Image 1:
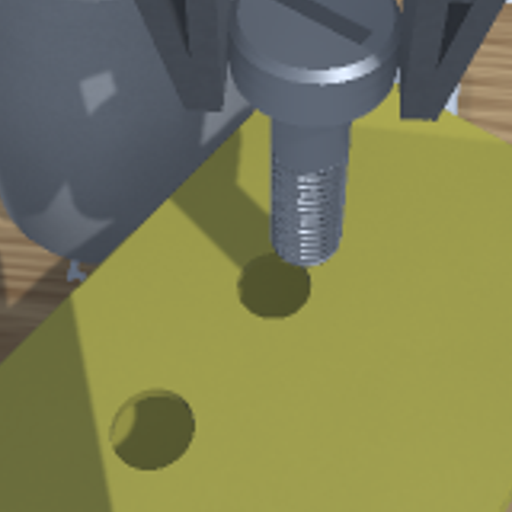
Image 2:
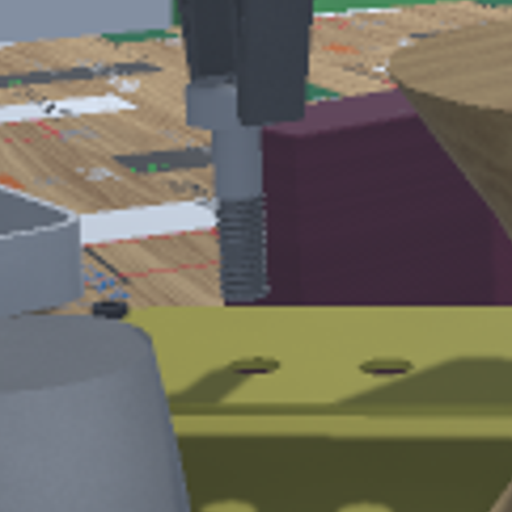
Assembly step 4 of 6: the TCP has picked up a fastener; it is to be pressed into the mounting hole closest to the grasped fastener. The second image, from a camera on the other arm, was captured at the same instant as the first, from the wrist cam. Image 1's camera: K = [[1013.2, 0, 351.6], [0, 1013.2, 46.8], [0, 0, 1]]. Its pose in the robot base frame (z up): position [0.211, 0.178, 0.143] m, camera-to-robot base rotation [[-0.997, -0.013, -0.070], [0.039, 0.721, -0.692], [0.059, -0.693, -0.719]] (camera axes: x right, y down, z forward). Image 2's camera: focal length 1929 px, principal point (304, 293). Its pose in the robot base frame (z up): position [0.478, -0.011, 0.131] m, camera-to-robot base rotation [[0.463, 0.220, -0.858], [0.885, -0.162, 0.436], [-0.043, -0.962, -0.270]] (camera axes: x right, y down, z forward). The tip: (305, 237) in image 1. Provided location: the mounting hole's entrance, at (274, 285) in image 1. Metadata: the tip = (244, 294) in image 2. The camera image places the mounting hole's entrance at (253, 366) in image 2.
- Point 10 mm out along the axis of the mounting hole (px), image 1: (274, 238)
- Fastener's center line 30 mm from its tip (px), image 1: (314, 51)
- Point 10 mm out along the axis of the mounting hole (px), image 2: (250, 306)
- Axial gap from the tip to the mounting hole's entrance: 0.011 m
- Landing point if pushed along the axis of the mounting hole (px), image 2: (247, 359)
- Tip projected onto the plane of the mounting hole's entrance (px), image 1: (303, 289)

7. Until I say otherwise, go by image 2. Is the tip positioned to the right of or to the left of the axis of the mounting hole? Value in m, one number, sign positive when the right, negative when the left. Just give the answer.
-0.001
